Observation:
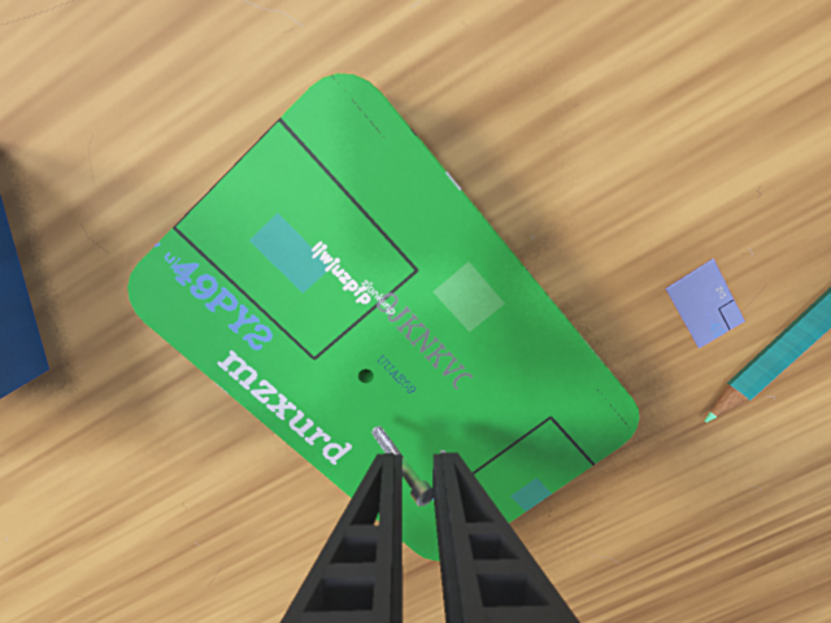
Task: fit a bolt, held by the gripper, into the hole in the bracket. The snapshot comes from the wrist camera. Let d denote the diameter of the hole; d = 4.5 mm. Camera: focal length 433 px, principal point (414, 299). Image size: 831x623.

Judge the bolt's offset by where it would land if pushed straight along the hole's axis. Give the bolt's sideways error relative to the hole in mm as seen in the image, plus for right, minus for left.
+5 mm
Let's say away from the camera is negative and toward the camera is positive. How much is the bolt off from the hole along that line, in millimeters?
-9 mm
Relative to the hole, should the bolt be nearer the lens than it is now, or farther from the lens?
Nearer
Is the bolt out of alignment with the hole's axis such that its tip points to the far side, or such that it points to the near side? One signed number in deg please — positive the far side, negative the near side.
-4
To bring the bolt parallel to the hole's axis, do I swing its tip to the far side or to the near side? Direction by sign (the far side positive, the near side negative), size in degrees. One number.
4
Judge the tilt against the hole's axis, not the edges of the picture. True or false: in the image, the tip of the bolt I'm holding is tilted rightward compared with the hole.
False
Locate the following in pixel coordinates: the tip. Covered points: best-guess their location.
(377, 430)
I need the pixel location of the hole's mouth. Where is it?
(365, 376)
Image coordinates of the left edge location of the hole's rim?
(357, 375)
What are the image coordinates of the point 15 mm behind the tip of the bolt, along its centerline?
(406, 470)
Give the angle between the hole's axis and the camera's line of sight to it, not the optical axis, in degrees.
28
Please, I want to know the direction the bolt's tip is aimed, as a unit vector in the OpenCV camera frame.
[-0.52, -0.39, 0.77]
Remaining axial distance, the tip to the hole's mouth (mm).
11 mm
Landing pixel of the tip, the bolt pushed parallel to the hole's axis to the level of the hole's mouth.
(379, 406)
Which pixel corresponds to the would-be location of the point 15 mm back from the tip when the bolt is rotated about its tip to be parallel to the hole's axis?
(373, 470)
